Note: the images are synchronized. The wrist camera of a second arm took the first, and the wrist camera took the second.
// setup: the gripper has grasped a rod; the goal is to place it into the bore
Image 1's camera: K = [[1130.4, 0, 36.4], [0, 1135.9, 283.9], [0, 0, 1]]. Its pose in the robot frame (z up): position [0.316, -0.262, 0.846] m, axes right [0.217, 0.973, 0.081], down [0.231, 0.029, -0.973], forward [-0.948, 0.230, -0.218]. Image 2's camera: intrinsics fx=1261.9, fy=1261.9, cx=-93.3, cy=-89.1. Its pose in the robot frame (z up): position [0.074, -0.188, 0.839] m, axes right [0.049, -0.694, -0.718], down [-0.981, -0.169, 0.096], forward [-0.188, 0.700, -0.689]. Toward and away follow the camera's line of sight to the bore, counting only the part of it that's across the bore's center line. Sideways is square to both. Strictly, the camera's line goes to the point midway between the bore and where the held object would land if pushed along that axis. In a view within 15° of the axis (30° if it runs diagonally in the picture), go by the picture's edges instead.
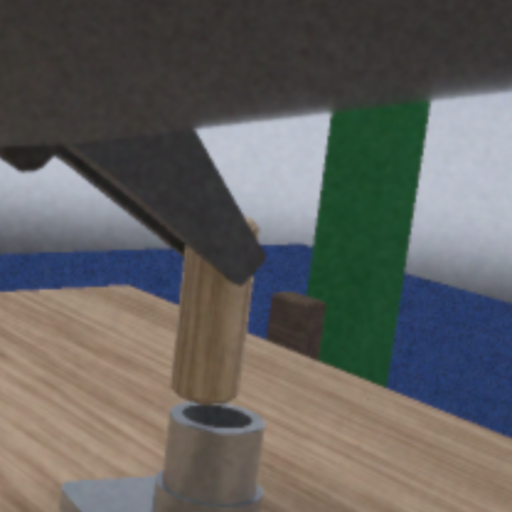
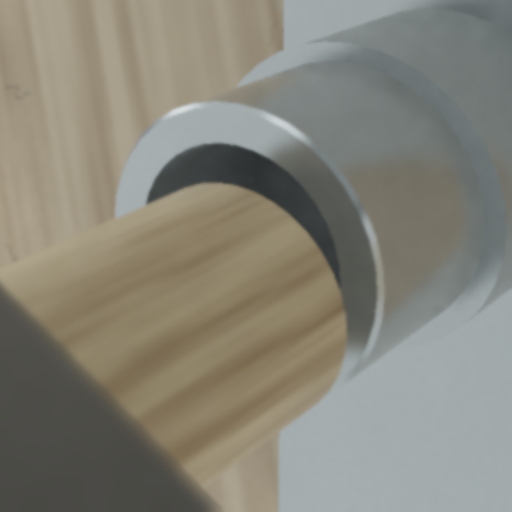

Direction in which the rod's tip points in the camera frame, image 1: [-0.08, 0.97, 0.22]
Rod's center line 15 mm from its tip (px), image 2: x=144, y=352
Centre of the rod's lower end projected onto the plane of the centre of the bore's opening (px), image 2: x=285, y=271
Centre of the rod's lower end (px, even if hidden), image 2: x=248, y=292
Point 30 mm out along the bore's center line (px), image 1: x=229, y=316
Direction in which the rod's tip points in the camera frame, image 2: [0.72, -0.10, 0.69]
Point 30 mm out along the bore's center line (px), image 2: x=20, y=366
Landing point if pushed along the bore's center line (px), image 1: x=201, y=416
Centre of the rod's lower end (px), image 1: x=203, y=395
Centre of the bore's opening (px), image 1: x=217, y=416
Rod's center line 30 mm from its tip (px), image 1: x=215, y=295
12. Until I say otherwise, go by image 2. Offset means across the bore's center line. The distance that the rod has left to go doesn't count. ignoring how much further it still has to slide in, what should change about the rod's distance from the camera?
make it farther
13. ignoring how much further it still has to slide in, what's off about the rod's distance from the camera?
it's too close
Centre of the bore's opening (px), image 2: x=235, y=253
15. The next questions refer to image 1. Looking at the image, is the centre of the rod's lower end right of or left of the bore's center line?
Left
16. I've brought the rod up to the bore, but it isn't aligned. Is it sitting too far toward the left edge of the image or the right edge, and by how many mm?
The left edge, 4.6 mm
